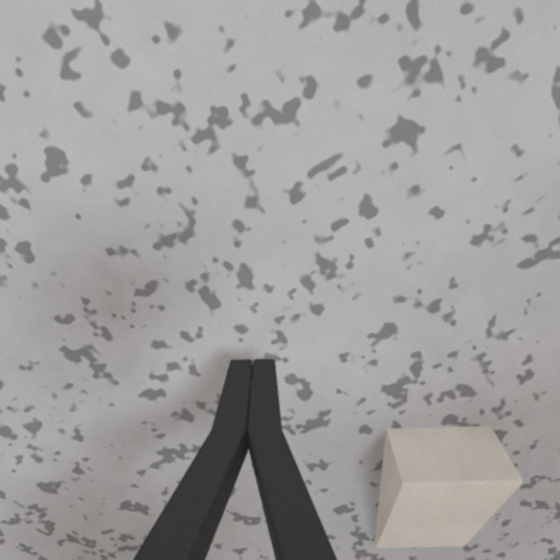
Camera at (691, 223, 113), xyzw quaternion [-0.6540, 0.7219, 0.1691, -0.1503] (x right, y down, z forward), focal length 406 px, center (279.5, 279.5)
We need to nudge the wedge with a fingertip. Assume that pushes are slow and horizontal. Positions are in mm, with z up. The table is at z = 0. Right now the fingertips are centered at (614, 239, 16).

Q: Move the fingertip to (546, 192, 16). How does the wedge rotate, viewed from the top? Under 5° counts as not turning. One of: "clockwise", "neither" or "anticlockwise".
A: neither

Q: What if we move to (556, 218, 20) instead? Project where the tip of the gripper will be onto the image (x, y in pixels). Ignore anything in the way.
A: (333, 507)
